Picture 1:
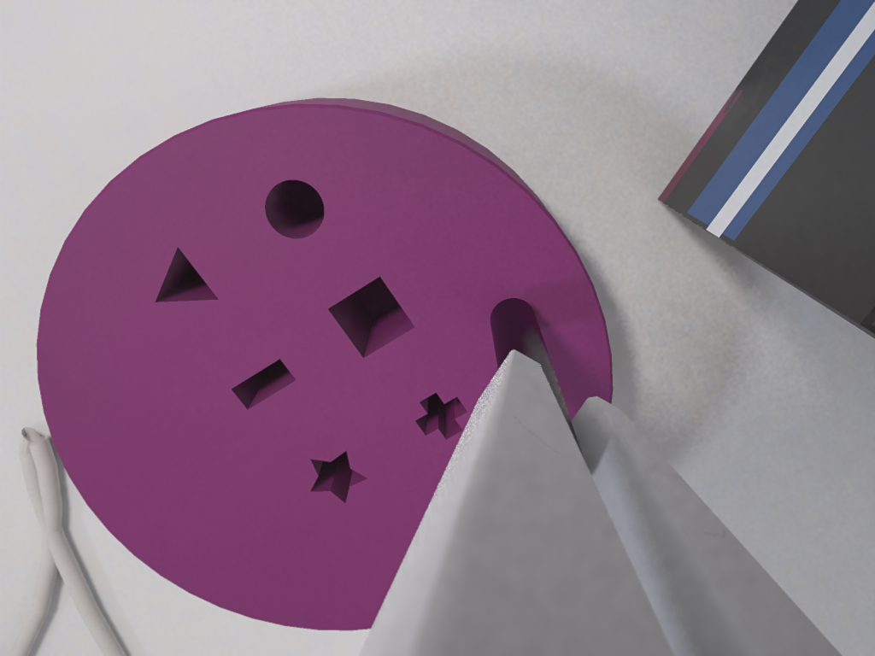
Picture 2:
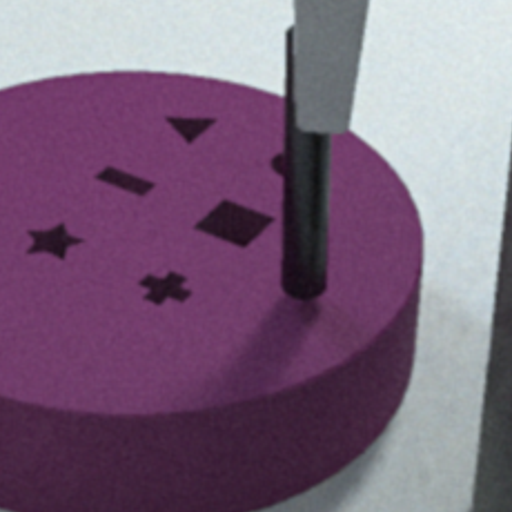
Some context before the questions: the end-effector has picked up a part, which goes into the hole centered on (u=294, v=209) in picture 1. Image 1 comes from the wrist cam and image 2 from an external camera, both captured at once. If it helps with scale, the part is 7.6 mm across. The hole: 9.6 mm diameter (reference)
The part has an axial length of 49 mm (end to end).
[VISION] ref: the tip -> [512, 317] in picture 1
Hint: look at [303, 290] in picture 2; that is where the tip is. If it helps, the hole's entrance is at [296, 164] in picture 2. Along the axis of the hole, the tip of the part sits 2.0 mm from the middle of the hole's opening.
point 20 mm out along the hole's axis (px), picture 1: [267, 236]
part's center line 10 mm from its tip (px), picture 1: [517, 339]
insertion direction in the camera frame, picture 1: [0.00, -0.33, 0.94]
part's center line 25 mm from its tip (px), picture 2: [306, 162]
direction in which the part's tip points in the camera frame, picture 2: [0.02, 0.90, 0.44]
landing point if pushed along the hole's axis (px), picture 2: [303, 300]
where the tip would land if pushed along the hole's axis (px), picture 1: [511, 313]

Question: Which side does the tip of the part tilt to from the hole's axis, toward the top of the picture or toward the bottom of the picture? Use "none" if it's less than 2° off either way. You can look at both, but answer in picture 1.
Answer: none

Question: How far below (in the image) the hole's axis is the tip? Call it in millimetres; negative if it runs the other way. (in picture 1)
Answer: 17.7

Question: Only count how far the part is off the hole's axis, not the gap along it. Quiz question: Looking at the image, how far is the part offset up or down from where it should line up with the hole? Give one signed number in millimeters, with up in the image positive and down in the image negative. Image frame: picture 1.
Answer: -17.7 mm

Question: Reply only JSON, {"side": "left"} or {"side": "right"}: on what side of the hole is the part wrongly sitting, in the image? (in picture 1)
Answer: {"side": "right"}

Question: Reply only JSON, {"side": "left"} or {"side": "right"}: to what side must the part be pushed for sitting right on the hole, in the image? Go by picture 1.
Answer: {"side": "left"}

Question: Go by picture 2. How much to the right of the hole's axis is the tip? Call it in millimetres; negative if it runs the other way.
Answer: 2.3

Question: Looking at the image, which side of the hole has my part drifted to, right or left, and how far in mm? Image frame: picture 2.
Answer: Right, 2.3 mm
